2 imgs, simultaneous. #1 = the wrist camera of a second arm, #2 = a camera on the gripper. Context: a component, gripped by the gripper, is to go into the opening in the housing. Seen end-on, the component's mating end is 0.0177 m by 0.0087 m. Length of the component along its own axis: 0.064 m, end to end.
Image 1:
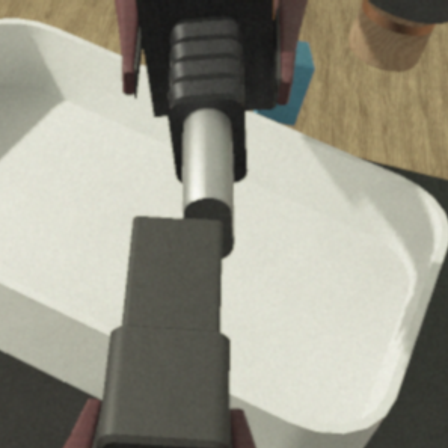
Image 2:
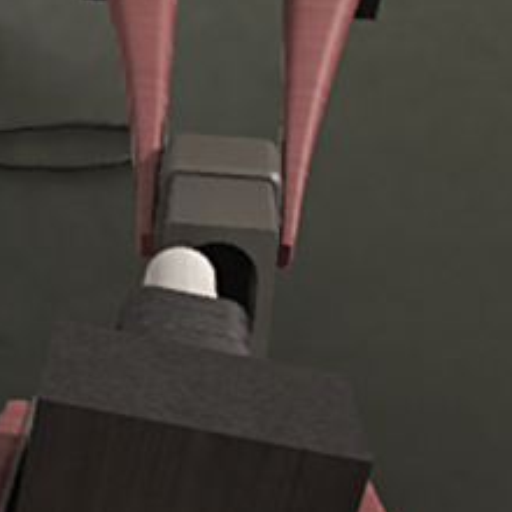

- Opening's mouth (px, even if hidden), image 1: (175, 265)
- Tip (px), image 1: (209, 231)
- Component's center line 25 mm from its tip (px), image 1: (208, 132)
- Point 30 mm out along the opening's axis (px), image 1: (182, 146)
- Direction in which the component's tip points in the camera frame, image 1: [-0.03, 0.83, -0.55]
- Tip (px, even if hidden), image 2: (172, 311)
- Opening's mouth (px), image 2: (214, 312)
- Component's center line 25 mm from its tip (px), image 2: (171, 392)
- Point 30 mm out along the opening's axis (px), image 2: (213, 412)
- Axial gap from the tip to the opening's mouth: 7 mm
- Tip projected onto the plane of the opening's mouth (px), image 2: (174, 293)
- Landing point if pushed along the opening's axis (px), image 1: (208, 259)
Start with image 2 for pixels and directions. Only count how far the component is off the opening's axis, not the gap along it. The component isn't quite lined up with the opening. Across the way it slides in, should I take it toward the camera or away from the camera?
away
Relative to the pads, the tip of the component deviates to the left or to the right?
Left
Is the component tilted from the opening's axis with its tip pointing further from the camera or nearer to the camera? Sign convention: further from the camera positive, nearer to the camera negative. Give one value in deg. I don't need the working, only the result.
+1
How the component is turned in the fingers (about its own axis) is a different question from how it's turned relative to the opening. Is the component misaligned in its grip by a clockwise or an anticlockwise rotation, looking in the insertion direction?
Clockwise
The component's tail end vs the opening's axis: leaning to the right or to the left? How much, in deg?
2° right
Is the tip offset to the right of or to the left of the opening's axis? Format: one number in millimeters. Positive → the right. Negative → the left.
-6
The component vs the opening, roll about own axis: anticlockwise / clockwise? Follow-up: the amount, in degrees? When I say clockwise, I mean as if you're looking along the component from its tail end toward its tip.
8° clockwise
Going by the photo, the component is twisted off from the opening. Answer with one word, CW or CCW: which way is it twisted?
CW
